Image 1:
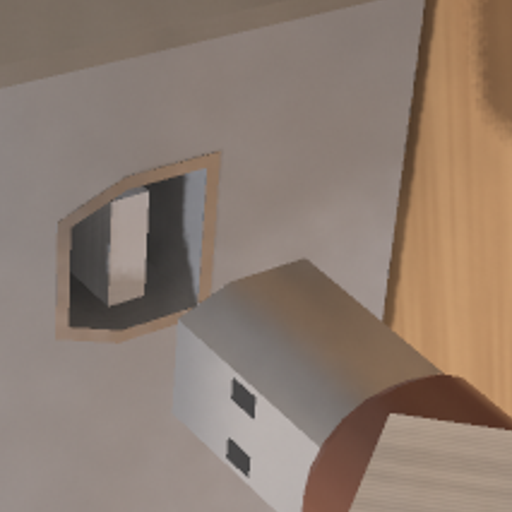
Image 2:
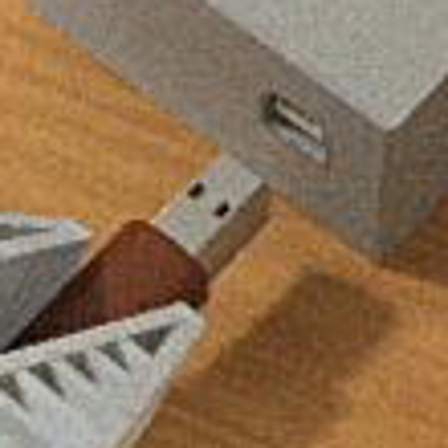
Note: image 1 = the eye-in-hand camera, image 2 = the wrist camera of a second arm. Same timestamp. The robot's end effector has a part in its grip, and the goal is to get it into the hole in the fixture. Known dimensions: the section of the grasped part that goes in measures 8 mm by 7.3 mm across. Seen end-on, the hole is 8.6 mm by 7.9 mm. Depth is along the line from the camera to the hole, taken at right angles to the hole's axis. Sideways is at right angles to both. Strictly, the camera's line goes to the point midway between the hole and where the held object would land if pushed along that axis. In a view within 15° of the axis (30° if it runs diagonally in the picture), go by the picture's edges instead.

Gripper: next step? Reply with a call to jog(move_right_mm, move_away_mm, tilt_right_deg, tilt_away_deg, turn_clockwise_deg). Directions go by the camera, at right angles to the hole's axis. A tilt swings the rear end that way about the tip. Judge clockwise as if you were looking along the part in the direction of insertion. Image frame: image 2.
jog(-0.1, -0.1, 0, 0, 0)
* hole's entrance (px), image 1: (137, 257)
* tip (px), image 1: (235, 342)
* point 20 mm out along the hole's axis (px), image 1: (377, 472)
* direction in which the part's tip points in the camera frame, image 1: [-0.67, -0.55, 0.50]
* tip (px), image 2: (243, 180)
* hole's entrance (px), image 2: (294, 126)
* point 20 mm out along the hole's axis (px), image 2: (172, 254)
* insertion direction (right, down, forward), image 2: [0.65, -0.68, 0.32]
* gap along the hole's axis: 8 mm
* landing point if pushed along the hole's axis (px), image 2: (294, 126)
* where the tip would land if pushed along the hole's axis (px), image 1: (138, 256)
